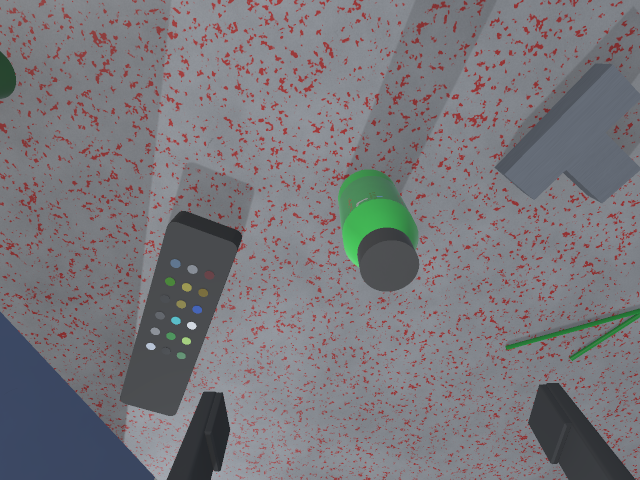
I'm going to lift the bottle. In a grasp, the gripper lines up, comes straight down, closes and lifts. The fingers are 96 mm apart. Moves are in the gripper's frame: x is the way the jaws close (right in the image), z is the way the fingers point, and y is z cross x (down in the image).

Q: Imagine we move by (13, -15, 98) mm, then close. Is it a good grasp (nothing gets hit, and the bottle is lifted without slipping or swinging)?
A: Yes

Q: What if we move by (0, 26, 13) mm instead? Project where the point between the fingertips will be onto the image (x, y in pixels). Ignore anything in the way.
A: (371, 427)

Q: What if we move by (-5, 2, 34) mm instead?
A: (354, 339)

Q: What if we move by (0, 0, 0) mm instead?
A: (379, 406)

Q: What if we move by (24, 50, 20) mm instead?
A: (425, 452)

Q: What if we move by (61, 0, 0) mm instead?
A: (573, 402)

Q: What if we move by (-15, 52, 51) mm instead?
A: (329, 397)

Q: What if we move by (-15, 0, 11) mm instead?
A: (330, 382)

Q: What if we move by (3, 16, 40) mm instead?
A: (371, 356)
